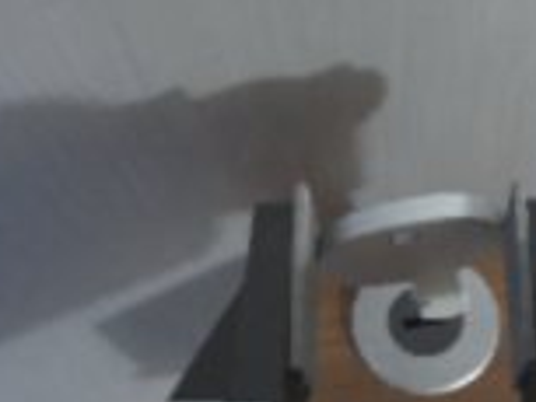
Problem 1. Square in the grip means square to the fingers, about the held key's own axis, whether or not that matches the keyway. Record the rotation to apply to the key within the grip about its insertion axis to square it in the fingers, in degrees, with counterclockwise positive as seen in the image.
-9.1°
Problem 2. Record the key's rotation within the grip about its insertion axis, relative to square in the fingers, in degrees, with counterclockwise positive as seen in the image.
+9.1°
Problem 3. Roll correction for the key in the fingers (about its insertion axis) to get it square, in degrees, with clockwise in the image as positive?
9.1°
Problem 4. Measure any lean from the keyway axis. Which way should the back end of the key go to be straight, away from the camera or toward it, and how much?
Away from the camera, 6.6 degrees.
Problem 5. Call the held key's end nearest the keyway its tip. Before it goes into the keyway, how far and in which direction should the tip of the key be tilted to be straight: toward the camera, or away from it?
6.6° toward the camera
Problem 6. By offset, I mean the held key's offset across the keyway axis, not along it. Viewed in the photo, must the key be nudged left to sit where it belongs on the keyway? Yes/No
Yes
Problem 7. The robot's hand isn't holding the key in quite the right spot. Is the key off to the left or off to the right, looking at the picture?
It's off to the right.
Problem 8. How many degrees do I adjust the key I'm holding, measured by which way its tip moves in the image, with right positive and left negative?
-7.8°
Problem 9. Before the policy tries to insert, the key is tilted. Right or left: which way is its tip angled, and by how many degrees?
Right, 7.8 degrees
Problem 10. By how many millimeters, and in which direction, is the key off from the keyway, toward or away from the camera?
1.1 mm toward the camera
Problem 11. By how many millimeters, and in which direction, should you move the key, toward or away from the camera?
1.1 mm away from the camera
